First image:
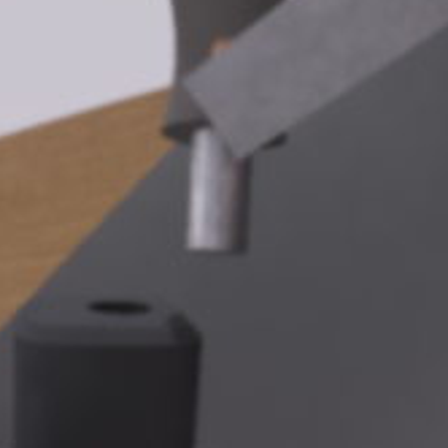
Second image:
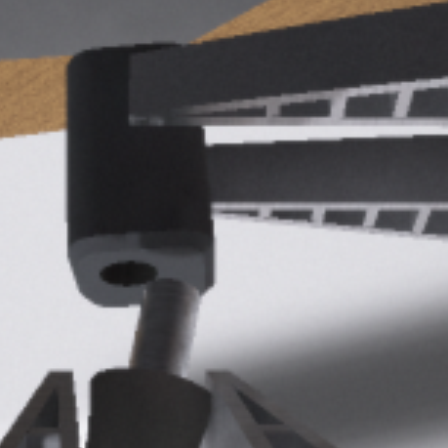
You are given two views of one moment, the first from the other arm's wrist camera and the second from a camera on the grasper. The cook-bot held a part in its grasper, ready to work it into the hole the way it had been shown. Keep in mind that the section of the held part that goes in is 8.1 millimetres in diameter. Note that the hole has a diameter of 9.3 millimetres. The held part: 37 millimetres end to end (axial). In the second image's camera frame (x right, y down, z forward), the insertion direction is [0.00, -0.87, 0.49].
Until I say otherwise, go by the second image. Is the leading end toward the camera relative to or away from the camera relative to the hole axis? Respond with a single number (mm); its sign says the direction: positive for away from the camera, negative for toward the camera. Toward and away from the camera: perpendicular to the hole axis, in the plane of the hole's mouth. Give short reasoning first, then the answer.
The second image: leading end at (172, 292), hole at (128, 274)
The first image: leading end at (217, 252), hole at (119, 307)
Let g be the gap along the axis, d the offset away from the second image's camera, and s the offset to the right in the second image
s ≈ 6.5 mm
In the second image it looks 2.8 mm out along the axis: 0.9 g + 0.43 d - 0.01 s = 2.8
In the first image it looks 12.8 mm across the axis (right is positive): -1.0 d + 0.09 s = 12.8
Solving: g = 9.0 mm, d = -12.2 mm
So: -12.2

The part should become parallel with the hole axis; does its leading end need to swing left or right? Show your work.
Leading end at (172, 292)
20 mm back along its center line: (146, 423)
If it were straight, that would be at (180, 428)
The difference has a component of 33.4 px left
At about 7.53 px/mm, that's 33.4 / 7.53 = 4.4 mm
Its rear end leans asin(4.4 / 20) = 13° that way, so its leading end points right
So: left

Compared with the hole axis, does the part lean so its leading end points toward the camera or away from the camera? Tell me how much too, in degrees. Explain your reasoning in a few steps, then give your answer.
If it were straight, the part would be seen about 66° from end-on
It's seen about 63° from end-on
Its rear end leans 66 - 63 = 3° toward the camera, so its leading end points away from the camera
So: away, 3 degrees

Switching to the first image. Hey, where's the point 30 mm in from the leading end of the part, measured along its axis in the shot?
(226, 37)

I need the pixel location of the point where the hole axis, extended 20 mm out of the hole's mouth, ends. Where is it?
(124, 164)

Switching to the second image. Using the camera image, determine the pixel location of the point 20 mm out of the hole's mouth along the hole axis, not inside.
(132, 394)

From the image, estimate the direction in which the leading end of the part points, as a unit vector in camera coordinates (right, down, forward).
[0.22, -0.83, 0.52]

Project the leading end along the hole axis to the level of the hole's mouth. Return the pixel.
(169, 236)

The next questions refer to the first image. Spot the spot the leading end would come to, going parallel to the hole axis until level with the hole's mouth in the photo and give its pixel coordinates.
(213, 318)

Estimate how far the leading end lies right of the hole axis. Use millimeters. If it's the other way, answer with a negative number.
13.0

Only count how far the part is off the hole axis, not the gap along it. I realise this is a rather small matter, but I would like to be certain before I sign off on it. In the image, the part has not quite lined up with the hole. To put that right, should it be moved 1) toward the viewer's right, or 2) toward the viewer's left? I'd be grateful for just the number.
2
